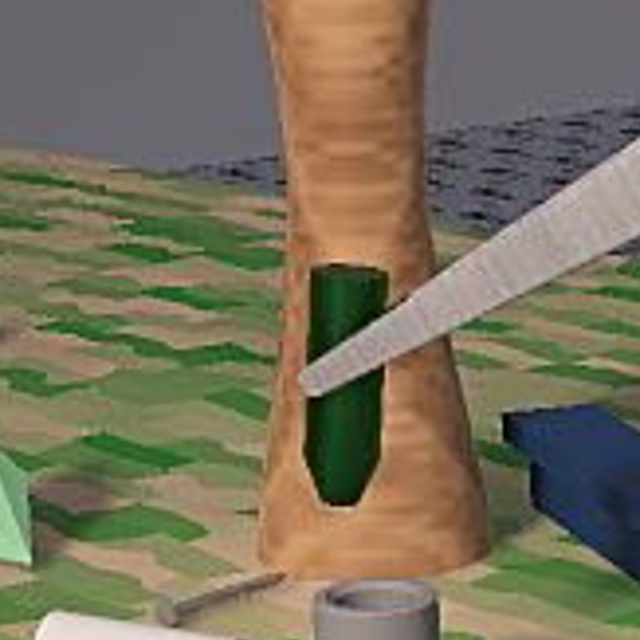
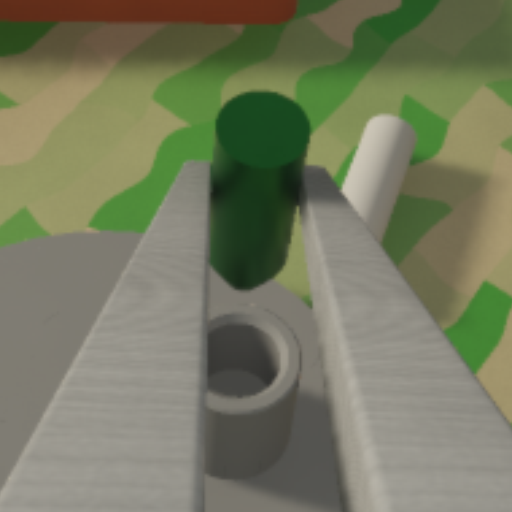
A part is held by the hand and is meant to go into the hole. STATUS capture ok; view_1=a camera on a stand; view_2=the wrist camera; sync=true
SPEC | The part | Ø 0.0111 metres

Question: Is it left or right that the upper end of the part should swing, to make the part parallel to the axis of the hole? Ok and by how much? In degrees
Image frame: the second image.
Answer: Left, 1 deg
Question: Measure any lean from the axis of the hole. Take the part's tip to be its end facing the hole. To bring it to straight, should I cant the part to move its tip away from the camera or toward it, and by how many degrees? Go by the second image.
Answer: Tip toward the camera, 5°
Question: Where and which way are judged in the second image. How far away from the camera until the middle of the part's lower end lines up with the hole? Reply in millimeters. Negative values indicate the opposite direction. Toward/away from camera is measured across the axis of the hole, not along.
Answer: -4.5
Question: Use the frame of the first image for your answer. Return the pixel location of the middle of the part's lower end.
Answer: (339, 501)
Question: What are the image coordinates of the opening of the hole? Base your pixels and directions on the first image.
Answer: (375, 594)
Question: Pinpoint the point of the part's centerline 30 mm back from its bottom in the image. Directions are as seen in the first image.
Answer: (348, 297)
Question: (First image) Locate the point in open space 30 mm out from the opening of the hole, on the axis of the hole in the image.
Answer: (364, 393)
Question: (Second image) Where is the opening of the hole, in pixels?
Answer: (238, 355)
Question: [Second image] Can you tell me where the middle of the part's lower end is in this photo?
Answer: (243, 273)
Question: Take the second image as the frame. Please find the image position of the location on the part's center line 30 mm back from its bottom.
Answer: (260, 146)
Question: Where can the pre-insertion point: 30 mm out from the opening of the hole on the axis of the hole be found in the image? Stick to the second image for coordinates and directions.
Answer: (250, 229)
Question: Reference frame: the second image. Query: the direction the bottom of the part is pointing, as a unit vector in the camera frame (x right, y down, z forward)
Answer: [-0.09, 0.59, 0.80]
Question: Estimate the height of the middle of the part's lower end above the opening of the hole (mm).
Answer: 13.9 mm
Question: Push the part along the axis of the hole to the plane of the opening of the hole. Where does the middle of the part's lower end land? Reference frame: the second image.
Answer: (238, 329)
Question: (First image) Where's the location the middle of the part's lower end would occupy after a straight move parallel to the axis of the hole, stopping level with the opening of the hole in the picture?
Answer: (345, 593)
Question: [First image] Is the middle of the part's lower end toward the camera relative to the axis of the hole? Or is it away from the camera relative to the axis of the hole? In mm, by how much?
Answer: Away, 1.1 mm
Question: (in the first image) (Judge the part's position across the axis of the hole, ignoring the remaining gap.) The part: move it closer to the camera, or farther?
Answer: Closer
